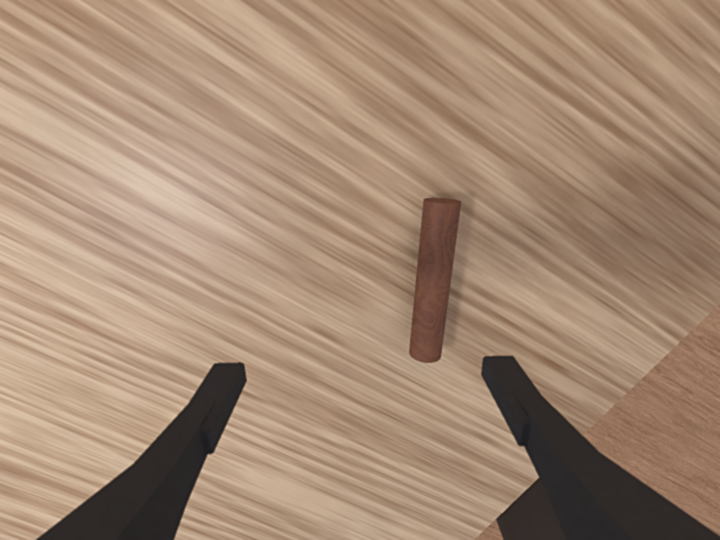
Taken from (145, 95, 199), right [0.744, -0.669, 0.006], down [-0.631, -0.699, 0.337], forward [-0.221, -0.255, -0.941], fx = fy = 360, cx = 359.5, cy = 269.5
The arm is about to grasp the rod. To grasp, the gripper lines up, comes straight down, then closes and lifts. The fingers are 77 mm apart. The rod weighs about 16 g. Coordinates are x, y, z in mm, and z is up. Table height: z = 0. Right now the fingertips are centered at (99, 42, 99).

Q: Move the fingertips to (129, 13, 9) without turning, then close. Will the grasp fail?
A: No

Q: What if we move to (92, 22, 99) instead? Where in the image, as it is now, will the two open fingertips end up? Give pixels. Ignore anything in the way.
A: (274, 419) and (496, 413)

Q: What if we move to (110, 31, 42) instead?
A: (312, 300) and (474, 295)
